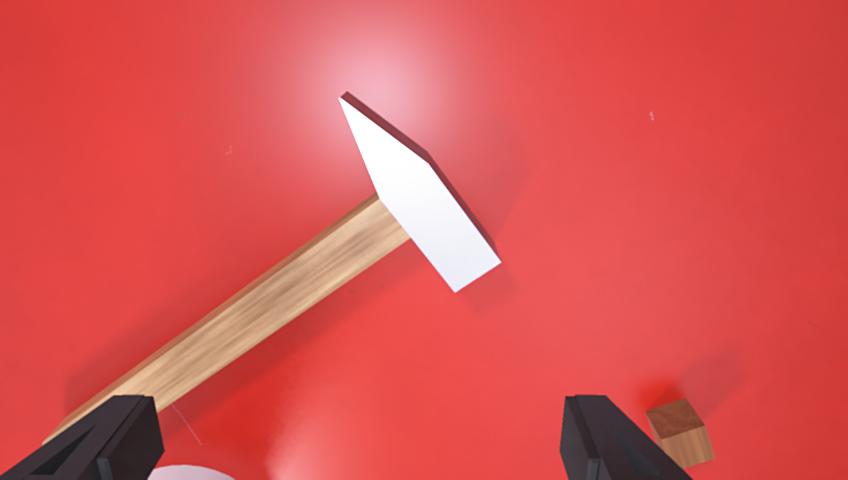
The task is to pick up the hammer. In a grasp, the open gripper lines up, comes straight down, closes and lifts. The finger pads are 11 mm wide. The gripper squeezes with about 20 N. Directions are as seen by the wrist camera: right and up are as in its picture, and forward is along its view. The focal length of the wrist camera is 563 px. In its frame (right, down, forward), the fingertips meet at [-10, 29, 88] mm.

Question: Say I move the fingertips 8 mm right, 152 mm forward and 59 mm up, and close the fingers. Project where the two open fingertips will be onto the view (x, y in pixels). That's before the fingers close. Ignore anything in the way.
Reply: [346, 169] and [494, 169]

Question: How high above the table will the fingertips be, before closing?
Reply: 15 mm

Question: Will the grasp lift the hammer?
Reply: Yes.

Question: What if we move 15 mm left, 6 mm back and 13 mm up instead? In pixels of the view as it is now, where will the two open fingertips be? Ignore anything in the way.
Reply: [37, 348] and [467, 348]

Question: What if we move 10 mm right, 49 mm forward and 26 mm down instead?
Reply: [295, 464] and [553, 464]

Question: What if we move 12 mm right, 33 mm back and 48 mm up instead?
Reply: [126, 46] and [766, 45]
